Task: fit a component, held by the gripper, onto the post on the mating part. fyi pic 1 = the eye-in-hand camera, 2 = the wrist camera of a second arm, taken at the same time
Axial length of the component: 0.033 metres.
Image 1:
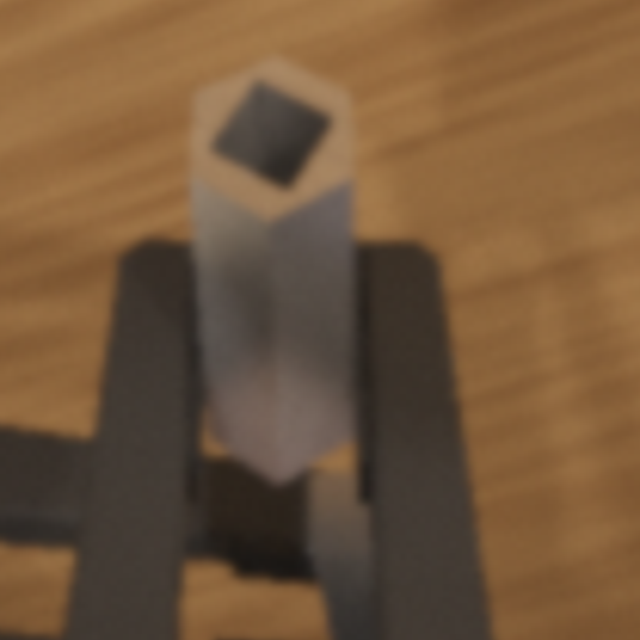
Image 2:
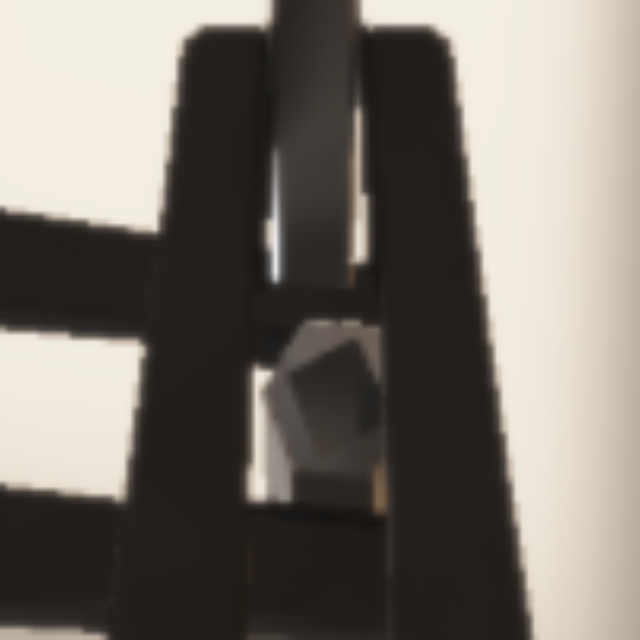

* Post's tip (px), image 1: [349, 511]
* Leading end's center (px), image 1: [281, 398]
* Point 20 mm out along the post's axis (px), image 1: [325, 371]
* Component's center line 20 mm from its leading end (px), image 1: [276, 244]
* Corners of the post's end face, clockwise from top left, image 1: [310, 472], [386, 467], [390, 552], [312, 557]
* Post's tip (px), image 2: [315, 245]
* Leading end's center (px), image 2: [338, 395]
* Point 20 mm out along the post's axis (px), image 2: [314, 391]
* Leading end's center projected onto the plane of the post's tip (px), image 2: [340, 302]
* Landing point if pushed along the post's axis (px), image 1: [297, 481]
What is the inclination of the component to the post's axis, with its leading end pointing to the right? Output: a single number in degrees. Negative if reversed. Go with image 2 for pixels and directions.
0
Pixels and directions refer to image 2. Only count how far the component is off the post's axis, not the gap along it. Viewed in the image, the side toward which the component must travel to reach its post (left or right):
Left
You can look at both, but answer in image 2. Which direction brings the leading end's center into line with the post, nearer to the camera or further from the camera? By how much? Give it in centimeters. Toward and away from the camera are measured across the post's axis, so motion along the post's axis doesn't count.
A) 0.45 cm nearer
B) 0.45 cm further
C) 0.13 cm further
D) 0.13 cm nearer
B
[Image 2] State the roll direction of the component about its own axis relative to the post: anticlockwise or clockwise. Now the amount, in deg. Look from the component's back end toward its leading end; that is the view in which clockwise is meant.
Clockwise, 31 deg
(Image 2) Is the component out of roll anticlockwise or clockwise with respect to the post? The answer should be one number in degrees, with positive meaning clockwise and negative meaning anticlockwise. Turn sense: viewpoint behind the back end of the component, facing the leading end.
+31
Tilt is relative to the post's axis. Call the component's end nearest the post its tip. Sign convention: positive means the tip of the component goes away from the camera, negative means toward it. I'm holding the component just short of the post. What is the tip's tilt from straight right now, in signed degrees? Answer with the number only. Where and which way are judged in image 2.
-5
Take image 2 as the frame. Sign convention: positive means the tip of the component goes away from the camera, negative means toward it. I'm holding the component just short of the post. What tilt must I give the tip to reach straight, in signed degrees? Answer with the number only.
5
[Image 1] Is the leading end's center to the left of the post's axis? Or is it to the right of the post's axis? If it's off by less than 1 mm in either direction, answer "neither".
Left
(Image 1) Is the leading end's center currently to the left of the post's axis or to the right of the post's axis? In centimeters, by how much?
Left, 0.38 cm
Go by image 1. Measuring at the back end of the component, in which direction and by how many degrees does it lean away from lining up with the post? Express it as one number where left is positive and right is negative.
-5°
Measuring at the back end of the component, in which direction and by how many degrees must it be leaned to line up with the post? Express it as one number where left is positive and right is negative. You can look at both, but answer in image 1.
+5°
